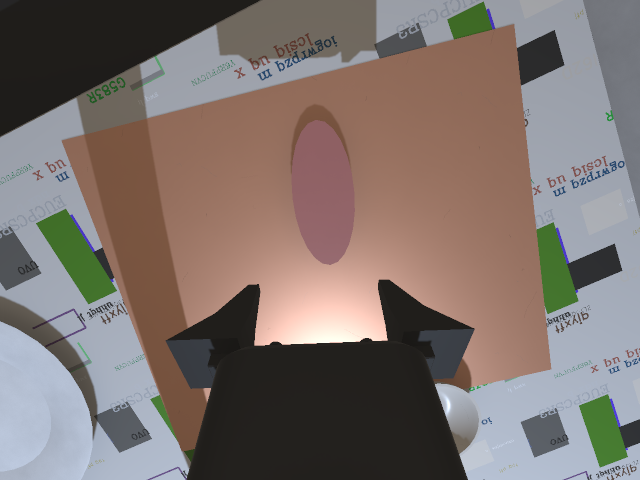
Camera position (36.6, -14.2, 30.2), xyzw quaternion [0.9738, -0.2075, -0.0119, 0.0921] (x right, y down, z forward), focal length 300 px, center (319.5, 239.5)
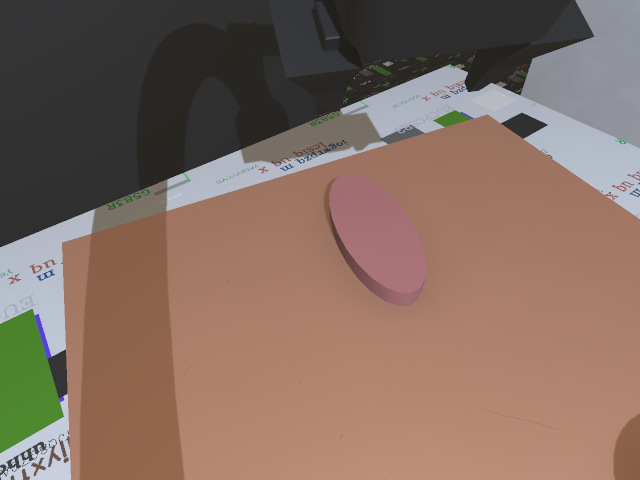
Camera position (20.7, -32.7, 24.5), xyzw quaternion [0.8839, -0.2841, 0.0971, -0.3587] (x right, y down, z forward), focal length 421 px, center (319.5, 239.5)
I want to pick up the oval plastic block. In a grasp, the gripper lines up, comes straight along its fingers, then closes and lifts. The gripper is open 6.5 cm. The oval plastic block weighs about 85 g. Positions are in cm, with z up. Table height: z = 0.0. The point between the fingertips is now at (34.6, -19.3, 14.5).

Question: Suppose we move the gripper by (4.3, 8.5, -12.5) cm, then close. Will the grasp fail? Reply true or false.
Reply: true

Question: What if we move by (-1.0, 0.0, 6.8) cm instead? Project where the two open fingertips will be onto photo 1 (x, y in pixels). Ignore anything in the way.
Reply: (193, 370) and (392, 363)

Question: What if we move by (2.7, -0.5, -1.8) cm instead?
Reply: (308, 267) and (416, 263)

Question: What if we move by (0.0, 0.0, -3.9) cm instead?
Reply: (270, 268) and (366, 264)

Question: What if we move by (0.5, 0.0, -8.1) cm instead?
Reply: (283, 251) and (363, 248)
